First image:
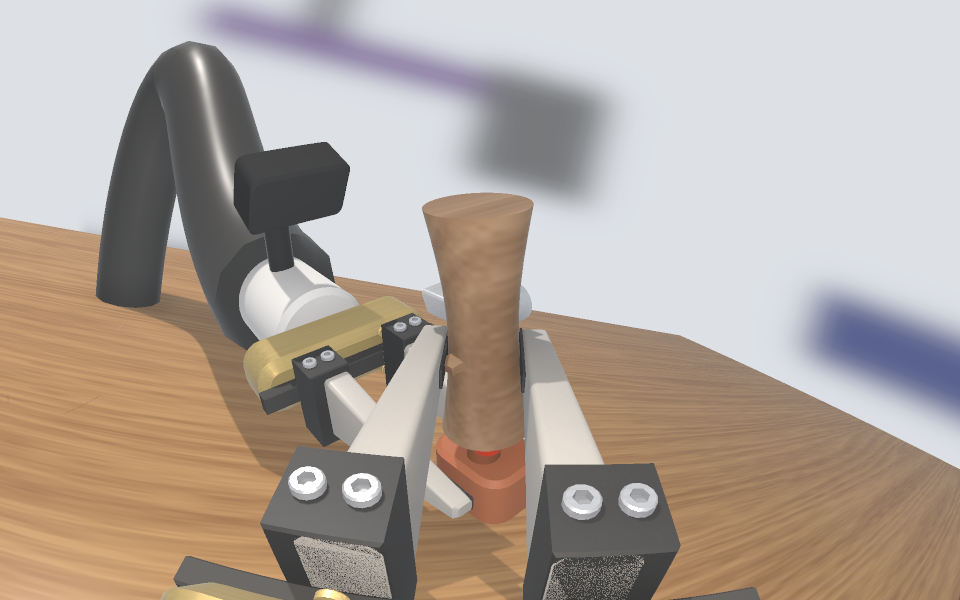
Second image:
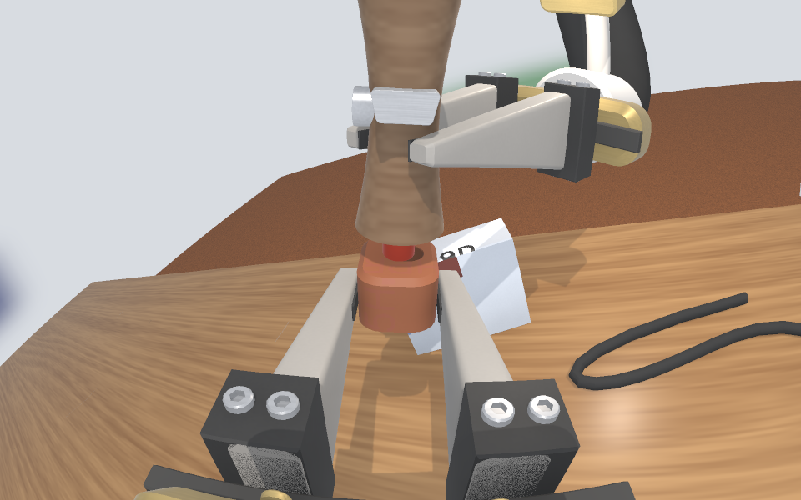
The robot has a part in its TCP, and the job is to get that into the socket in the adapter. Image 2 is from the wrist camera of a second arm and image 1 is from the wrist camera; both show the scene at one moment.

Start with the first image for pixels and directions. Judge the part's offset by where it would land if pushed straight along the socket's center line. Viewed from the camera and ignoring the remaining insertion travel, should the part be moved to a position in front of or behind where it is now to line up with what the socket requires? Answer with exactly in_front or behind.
in_front
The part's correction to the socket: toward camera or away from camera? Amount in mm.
Toward camera, 2.7 mm.
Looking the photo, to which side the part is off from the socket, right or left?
Right
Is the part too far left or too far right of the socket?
right
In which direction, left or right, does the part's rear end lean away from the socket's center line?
Left
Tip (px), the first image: [487, 446]
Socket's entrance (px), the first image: [483, 452]
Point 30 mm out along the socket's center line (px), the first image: [484, 374]
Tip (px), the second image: [398, 253]
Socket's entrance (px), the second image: [407, 252]
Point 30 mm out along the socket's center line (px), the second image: [409, 162]
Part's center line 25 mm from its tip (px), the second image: [401, 179]
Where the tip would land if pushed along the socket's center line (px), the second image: [398, 254]
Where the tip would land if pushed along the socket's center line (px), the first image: [487, 446]
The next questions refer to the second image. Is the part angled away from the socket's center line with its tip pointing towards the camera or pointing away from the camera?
Away
